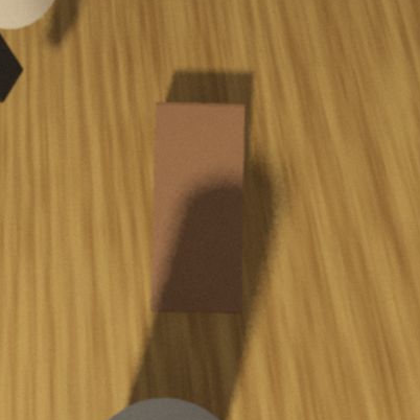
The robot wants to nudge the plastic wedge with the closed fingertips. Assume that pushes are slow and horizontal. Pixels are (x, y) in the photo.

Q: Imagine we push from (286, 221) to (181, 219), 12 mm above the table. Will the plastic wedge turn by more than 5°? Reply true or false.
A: true
